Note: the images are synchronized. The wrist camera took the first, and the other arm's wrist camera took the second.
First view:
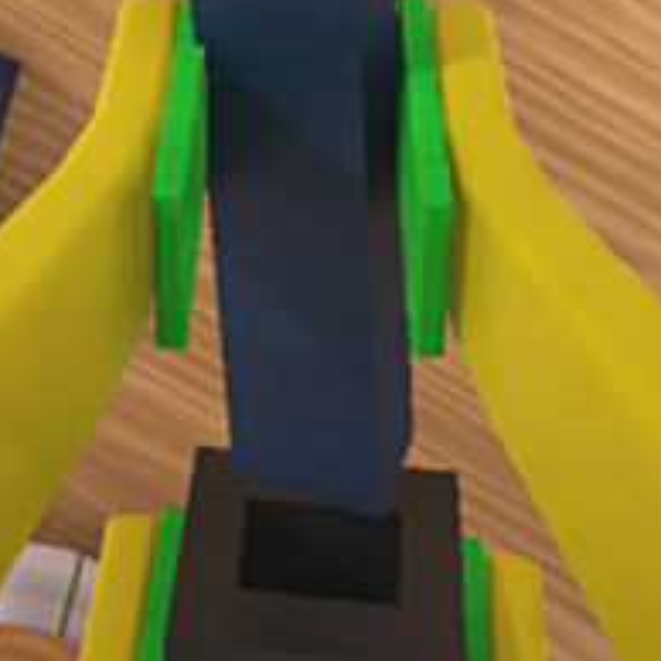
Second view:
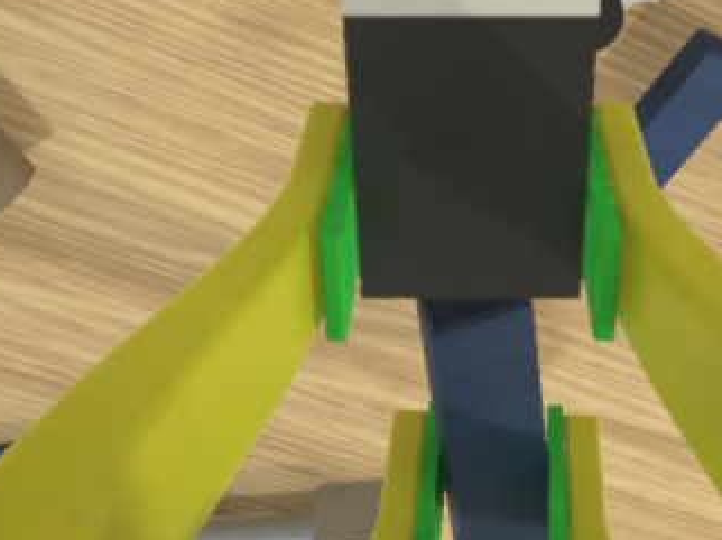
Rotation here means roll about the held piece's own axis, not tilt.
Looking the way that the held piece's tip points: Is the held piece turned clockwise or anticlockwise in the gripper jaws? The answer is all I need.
clockwise
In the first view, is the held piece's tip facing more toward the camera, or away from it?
away
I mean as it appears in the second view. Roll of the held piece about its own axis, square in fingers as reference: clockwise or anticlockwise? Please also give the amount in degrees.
20° anticlockwise
